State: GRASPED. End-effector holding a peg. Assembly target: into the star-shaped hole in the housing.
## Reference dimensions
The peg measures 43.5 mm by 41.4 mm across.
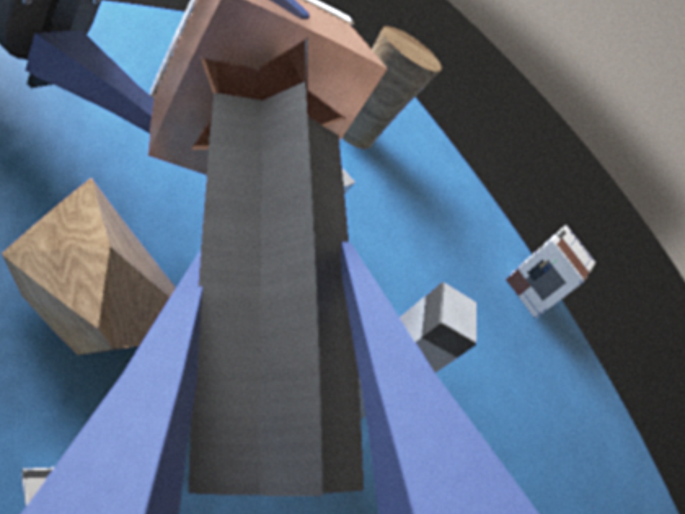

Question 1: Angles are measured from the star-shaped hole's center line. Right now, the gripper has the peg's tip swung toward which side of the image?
Right
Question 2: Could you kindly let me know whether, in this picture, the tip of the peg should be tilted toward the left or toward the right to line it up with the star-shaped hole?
The tip should be tilted toward the left.
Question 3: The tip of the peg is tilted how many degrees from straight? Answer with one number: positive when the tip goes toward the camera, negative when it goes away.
+18°
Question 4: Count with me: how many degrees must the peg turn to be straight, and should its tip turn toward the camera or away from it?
18 degrees, away from the camera.
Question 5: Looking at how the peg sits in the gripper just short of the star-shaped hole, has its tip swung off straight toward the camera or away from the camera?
Its tip has swung 18° toward the camera.
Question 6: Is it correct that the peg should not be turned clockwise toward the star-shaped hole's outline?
No
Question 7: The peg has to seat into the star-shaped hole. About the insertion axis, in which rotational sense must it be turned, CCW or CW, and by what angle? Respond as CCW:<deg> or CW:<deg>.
CW:3
